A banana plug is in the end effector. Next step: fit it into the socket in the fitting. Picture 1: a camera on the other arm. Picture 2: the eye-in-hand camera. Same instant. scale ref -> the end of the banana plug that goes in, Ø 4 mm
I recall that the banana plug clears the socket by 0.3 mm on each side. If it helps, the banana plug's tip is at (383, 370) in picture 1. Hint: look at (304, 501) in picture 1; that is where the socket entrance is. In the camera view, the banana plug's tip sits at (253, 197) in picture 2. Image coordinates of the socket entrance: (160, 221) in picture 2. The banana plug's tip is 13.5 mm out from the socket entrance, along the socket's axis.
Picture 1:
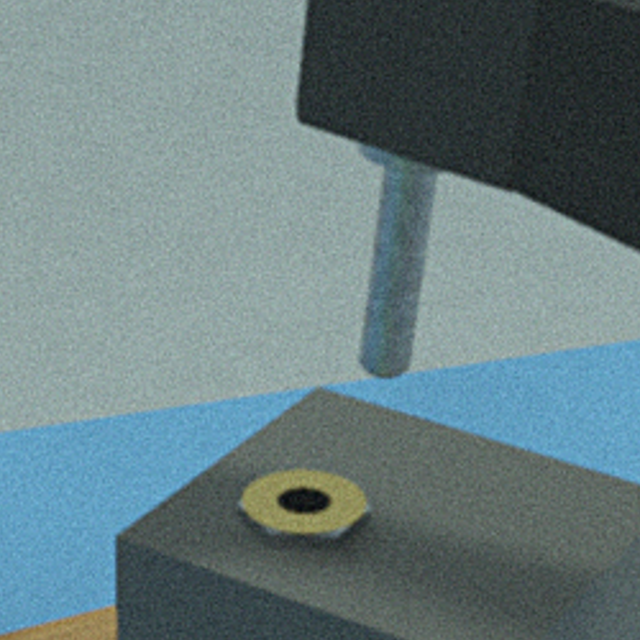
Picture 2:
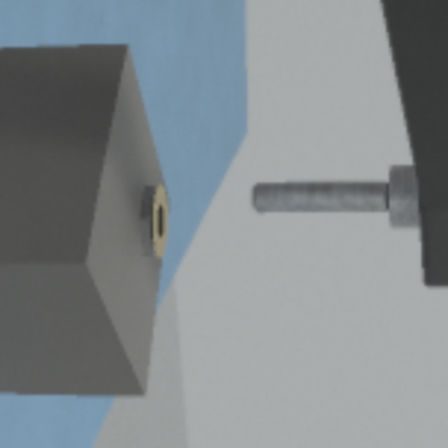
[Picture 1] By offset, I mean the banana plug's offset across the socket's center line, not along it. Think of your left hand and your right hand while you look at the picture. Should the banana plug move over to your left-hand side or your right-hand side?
It should move over to the left-hand side.
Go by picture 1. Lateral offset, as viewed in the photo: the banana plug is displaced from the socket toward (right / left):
Right
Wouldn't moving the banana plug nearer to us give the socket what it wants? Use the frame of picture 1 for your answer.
No
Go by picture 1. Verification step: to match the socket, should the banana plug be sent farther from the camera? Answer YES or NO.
YES
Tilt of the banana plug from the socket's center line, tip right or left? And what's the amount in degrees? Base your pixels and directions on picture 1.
left, 4.1°
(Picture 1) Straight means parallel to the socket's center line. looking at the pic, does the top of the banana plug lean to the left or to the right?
right
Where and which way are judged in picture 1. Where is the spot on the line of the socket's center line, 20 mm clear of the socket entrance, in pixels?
(312, 276)
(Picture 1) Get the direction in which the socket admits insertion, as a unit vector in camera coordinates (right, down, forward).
[-0.01, 0.86, 0.52]
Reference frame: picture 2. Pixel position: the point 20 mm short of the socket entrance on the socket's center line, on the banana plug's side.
(305, 222)
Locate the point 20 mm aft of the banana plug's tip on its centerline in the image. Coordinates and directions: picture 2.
(406, 196)
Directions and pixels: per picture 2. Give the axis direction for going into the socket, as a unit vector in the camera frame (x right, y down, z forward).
[-1.00, -0.01, -0.07]
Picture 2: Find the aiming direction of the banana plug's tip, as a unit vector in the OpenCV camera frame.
[-1.00, 0.00, 0.00]
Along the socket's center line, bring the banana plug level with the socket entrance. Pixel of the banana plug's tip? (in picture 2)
(152, 197)
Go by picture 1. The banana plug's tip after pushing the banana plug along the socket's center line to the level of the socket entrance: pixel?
(374, 521)
